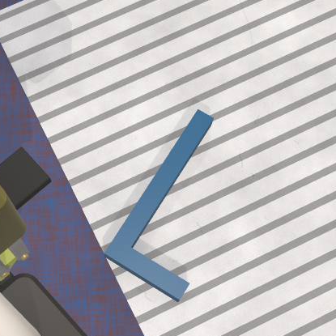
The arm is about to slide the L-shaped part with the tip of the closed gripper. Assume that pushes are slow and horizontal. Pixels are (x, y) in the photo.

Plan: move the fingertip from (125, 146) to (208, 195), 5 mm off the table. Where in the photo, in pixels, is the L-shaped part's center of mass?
(158, 210)

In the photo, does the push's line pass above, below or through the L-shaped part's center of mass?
Above it

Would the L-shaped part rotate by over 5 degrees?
Yes.
